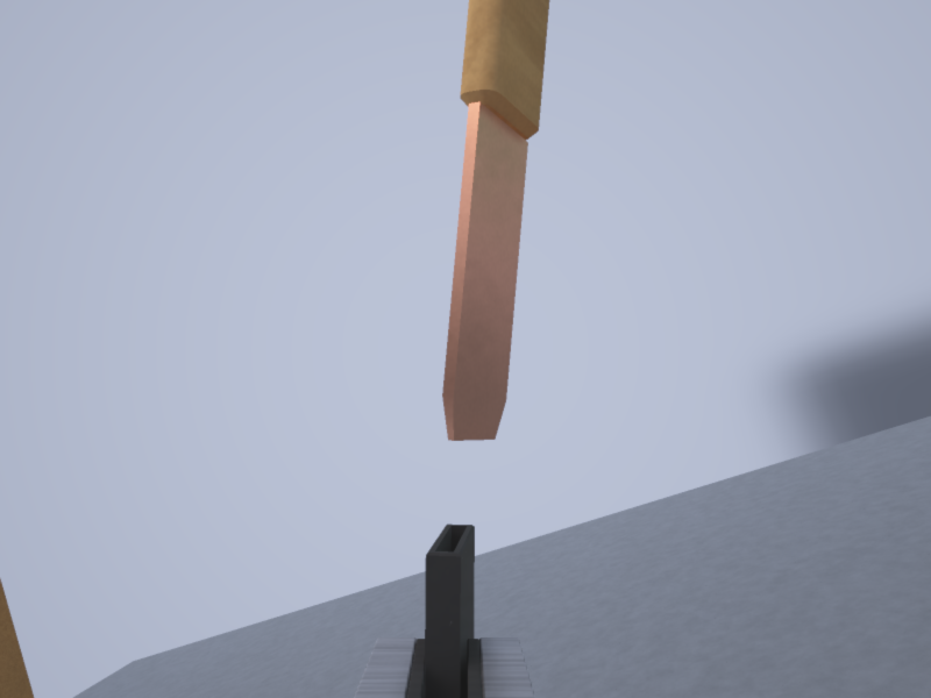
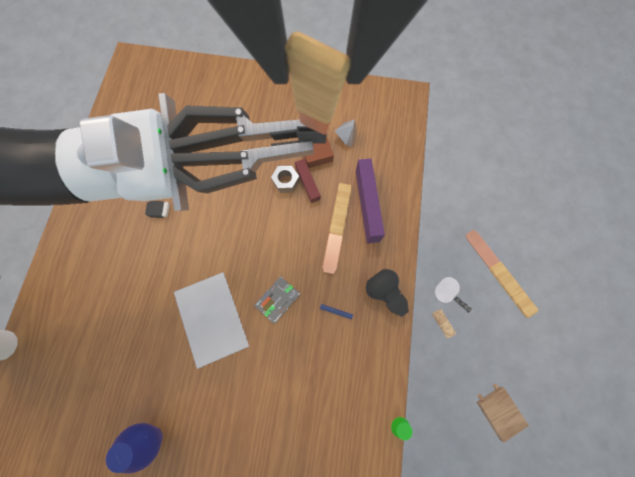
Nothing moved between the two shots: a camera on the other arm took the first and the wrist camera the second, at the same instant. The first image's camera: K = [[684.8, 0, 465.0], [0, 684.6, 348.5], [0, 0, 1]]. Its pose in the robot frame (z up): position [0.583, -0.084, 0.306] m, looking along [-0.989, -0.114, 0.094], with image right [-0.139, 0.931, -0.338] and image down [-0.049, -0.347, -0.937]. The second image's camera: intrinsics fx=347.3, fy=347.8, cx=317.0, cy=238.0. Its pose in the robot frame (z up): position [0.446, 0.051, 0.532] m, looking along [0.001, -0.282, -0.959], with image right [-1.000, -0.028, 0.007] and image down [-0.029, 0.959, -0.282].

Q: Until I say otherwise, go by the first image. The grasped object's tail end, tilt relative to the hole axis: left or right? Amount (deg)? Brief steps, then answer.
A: Tip at [472, 439]
50 mm back along its center line: [495, 185]
If it were straight, that would be at [473, 183]
The difference has a component of 21.1 px right
At about 5.08 px/mm, that's 21.1 / 5.08 = 4.2 mm
Its tail end leans asin(4.2 / 50) = 5° that way, so its tip points left
Answer: 5° right

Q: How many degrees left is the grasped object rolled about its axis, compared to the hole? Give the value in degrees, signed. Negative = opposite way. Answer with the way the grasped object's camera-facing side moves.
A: 24

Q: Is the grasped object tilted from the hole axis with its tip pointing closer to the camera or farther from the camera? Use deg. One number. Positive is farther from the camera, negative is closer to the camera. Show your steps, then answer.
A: If it were straight, the grasped object would be seen about 85° from end-on
It's seen about 86° from end-on
Its tail end leans 86 - 85 = 1° farther from the camera, so its tip points closer to the camera
Answer: -1

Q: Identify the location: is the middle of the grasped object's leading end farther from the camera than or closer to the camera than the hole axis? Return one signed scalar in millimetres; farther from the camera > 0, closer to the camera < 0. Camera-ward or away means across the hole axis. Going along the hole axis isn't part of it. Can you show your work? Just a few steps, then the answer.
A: The first image: tip at [472, 439], hole at [452, 537]
The second image: tip at [313, 128], hole at [311, 129]
Let g be the gap along the axis, d the offset away from the first image's camera, and s the offset to the right in the first image
s ≈ 3.8 mm
In the first image it looks 18.1 mm out along the axis: 0.98 g + 0.22 d = 18.1
In the second image it looks 1.4 mm across the axis (right is positive): 1.0 d + 0.03 s = 1.4
Solving: g = 18.2 mm, d = 1.3 mm
Answer: 1.3

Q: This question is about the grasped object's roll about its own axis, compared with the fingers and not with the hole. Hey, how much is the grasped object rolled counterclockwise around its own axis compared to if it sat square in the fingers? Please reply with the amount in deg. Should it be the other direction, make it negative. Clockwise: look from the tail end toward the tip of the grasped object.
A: -24
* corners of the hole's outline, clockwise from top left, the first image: [451, 525], [467, 525], [453, 551], [434, 551]
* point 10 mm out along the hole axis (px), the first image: [452, 484]
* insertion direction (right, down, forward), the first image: [-0.01, 1.00, -0.05]
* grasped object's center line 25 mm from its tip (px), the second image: [313, 122]
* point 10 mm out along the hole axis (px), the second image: [311, 126]
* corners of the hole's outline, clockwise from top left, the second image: [298, 127], [325, 127], [325, 131], [298, 131]
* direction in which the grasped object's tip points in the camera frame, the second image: [-0.02, -0.15, 0.99]
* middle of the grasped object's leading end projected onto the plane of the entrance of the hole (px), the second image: [313, 134]
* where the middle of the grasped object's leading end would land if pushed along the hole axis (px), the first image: [472, 536]
